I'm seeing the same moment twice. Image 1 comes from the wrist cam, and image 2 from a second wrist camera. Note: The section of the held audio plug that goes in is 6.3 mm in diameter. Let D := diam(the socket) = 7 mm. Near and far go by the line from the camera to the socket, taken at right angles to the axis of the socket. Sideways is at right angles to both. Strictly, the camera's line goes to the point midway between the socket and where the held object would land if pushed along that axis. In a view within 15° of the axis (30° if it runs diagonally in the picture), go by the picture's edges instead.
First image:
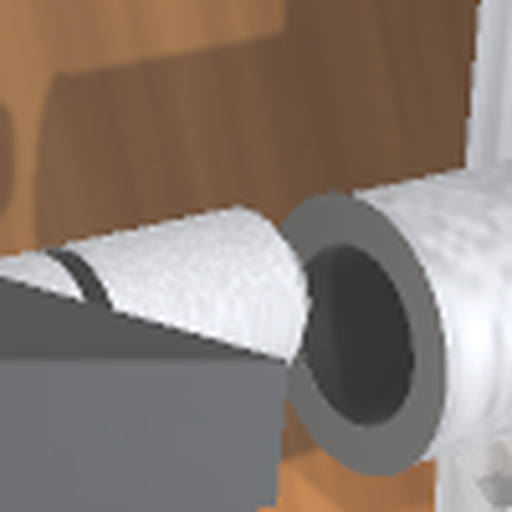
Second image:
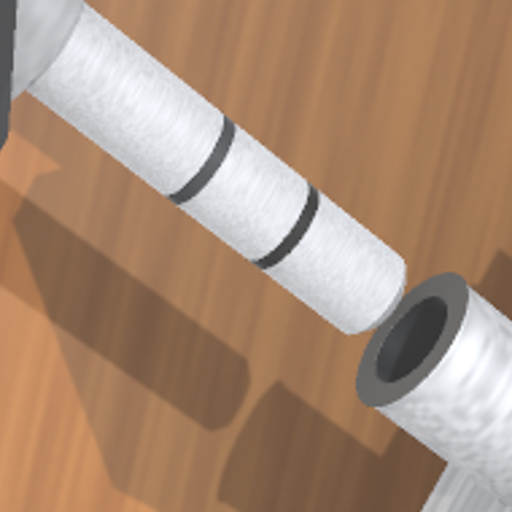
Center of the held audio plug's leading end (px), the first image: (271, 287)
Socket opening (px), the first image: (354, 334)
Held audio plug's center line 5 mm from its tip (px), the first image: (161, 312)
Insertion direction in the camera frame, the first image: [0.89, -0.17, 0.43]
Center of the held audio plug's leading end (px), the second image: (381, 302)
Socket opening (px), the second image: (411, 340)
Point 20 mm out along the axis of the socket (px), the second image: (191, 169)
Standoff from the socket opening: 2.3 mm
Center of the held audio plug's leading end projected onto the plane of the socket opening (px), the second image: (404, 320)
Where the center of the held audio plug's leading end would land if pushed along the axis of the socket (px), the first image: (320, 276)

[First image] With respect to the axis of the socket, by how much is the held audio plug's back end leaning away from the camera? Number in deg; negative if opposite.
0.0

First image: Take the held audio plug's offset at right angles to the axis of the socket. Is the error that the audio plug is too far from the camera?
Yes

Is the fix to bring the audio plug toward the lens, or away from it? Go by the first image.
Toward the lens, 1.2 mm.
